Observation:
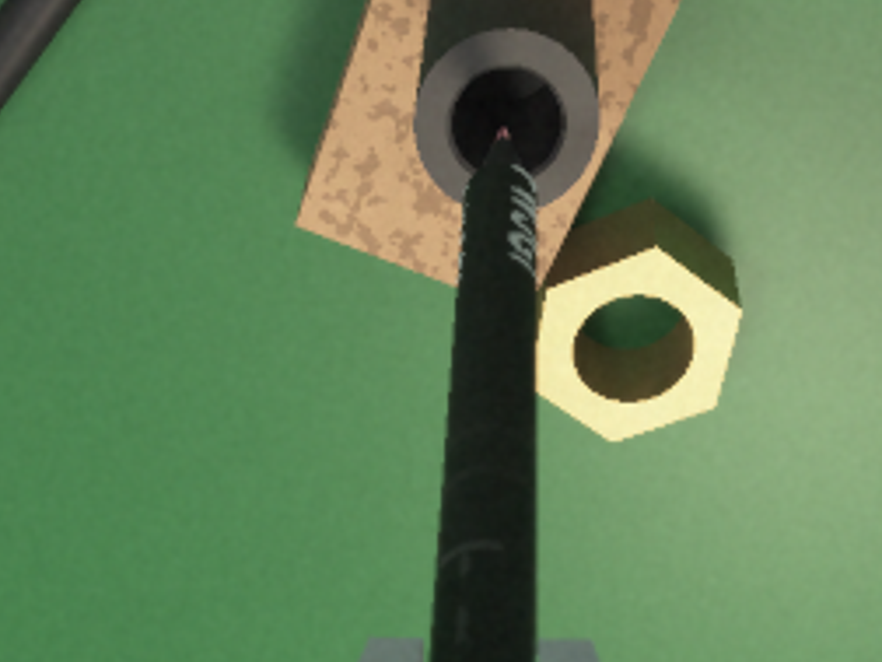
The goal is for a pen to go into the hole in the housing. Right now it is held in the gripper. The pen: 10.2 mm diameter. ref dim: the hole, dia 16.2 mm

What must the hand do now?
It's lined up and straight, so slide it straight in.
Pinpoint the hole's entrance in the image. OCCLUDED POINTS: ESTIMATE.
[506, 126]
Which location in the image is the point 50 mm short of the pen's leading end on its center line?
[496, 313]
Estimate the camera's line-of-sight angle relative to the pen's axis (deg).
24°
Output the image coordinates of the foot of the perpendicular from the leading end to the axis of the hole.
[505, 132]
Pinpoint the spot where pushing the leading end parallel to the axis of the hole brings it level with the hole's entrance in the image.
[503, 125]
